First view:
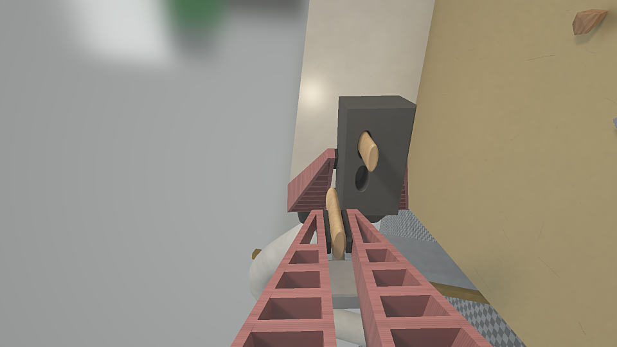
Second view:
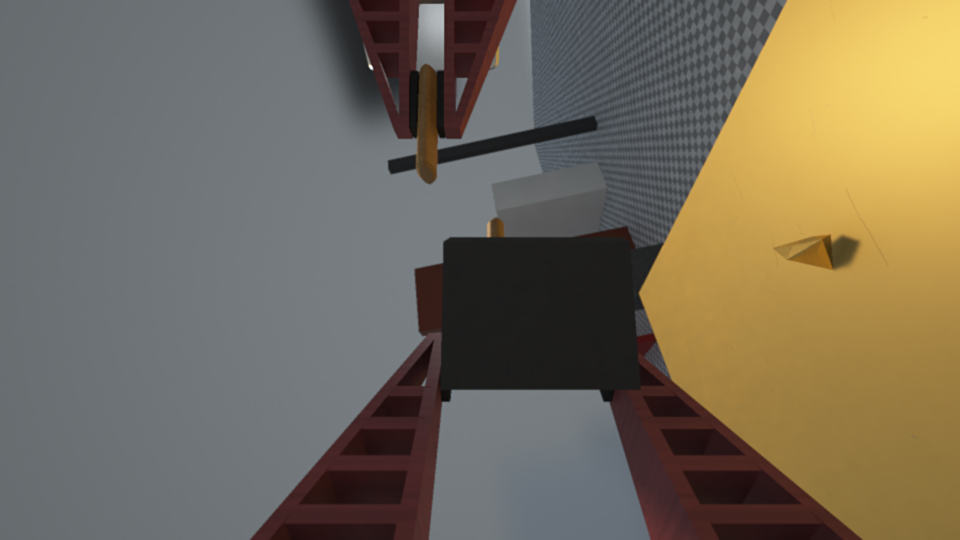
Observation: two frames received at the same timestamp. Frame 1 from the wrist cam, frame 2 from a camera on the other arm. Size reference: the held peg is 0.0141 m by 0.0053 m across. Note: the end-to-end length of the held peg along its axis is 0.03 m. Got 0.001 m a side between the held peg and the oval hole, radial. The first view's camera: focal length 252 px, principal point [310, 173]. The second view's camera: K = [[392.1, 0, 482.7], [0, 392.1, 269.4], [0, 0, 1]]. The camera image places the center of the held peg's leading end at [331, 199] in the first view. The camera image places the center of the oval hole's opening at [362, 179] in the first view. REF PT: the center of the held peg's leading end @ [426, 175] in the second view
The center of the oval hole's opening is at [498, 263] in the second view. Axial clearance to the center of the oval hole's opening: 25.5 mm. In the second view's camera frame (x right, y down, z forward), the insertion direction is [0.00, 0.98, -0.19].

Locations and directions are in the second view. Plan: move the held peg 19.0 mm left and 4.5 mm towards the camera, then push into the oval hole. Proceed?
No. That move goes the wrong way. Shift the held peg 19.0 mm right and 4.5 mm towards the camera. Then guide it straight in.
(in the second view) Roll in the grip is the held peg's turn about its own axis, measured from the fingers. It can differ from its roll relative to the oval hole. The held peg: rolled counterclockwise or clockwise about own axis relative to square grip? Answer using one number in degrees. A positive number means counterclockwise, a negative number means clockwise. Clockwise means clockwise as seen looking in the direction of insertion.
0.0
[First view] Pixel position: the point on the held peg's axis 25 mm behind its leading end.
[337, 236]
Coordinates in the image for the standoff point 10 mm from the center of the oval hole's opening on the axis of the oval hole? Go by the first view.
[365, 188]
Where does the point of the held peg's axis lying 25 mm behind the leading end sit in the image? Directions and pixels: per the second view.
[429, 93]
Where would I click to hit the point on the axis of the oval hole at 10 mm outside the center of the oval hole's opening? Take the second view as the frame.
[497, 225]
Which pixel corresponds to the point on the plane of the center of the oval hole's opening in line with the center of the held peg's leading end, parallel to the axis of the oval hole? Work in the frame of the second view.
[423, 266]
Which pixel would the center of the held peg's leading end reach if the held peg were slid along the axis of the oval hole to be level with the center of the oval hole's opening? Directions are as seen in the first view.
[327, 174]
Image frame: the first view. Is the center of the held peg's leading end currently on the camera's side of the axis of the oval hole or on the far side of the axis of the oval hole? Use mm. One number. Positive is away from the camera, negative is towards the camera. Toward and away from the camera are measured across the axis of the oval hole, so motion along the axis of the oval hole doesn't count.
-8.8
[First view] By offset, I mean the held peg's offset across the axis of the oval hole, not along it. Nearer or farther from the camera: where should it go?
farther
